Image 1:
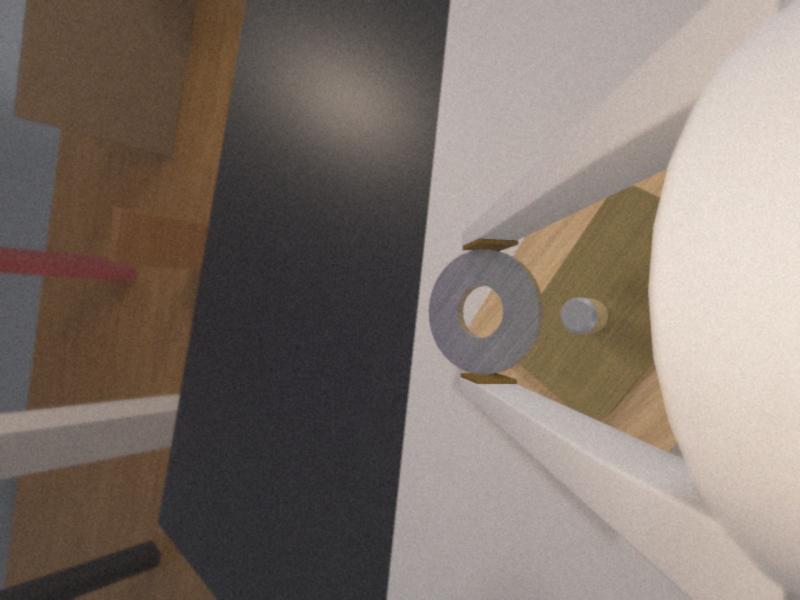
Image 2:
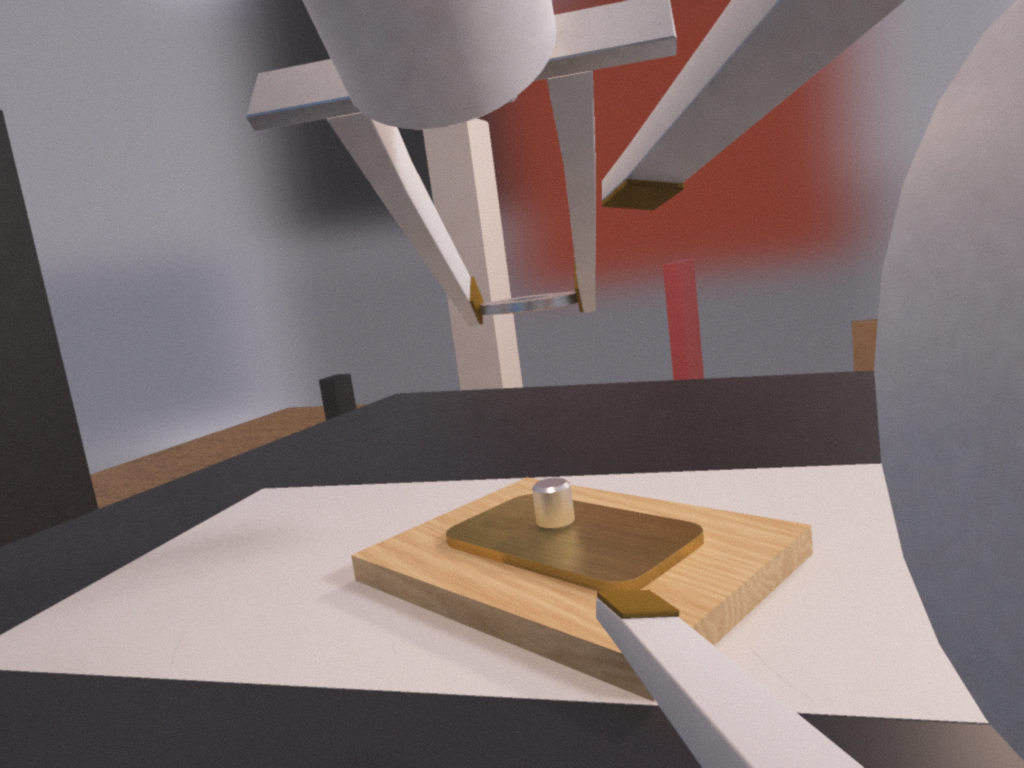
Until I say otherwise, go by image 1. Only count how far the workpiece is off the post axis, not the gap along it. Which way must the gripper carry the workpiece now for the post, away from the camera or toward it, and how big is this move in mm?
Toward the camera, 4.1 mm.
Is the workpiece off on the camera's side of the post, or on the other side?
the other side
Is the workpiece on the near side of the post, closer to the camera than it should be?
No
